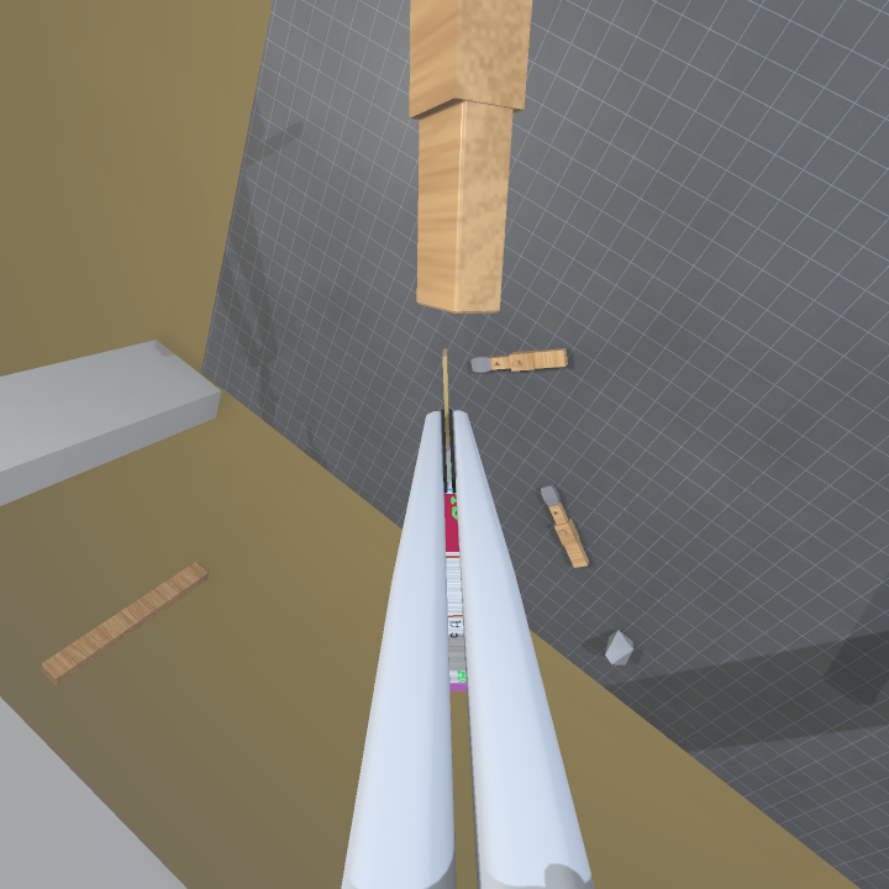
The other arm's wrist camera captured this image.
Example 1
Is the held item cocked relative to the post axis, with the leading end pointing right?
No

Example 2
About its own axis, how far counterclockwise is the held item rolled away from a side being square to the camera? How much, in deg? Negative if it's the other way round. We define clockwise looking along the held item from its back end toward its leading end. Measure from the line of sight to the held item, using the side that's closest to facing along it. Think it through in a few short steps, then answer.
Across its leading end, its midline runs from [434, 308] to [477, 307]
Square to the camera, that would run from [431, 307] to [481, 309]
So it's rolled about 28° counterclockwise
Answer: 28

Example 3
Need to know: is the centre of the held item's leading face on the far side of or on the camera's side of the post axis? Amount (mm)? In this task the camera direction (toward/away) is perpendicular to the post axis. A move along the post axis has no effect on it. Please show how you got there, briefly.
Leading end at [456, 308], post at [444, 352]
Gap along the axis ≈ 30.8 mm
Pushed straight on, it lands at [460, 508]
Its miss has a component of 145.5 px towards the camera
Scale that way ≈ 2.14 px/mm
Offset = 145.5 / 2.14 = 68.0 mm
Answer: 68.0 mm to the camera's side

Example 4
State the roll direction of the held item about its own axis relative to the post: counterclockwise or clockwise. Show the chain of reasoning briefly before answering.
Across its leading end, its midline runs from [434, 308] to [477, 307]
Matched to the post, that would run from [431, 307] to [481, 309]
So it's rolled about 28° counterclockwise
Answer: Counterclockwise

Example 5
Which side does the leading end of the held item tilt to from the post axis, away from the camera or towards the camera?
Towards

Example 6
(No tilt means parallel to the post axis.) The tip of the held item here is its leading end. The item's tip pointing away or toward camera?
toward

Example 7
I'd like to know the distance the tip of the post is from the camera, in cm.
14.2 cm

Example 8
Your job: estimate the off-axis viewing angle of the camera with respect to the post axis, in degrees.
70

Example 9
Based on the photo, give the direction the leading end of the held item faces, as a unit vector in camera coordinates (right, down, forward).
[-0.03, 0.94, 0.35]

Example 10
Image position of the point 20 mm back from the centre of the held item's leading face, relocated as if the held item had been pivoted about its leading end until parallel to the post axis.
[452, 119]

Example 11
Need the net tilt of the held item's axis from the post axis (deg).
10

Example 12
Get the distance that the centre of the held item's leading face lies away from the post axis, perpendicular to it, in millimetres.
67.9
